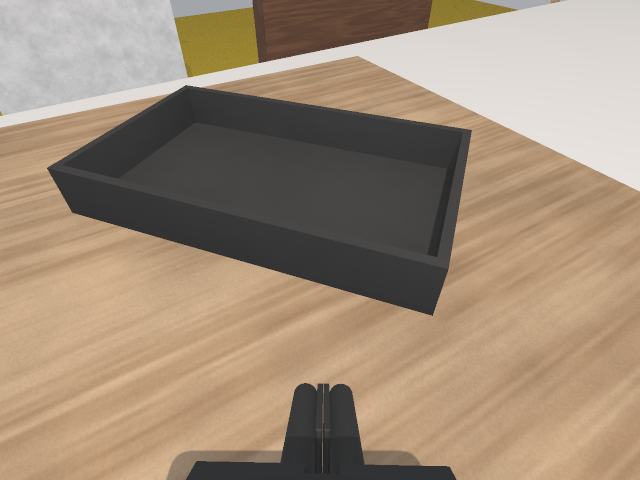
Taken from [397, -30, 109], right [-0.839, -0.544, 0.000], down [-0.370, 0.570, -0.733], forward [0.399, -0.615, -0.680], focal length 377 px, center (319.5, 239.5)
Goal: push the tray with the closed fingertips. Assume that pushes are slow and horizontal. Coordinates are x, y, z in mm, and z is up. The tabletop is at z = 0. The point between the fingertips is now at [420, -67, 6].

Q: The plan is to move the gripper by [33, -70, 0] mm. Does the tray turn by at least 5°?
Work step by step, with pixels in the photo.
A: The push goes from [323, 410] to [347, 226].
In the photo, it goes mostly up.
The center of mass is at [277, 179].
The push's line passes right of the center of mass.
Pushing up, right of the center of mass, turns it counterclockwise.
Answer: Yes.

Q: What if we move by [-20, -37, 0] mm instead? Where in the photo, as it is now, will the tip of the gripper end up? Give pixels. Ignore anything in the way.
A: [441, 342]

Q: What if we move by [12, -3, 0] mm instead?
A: [293, 377]
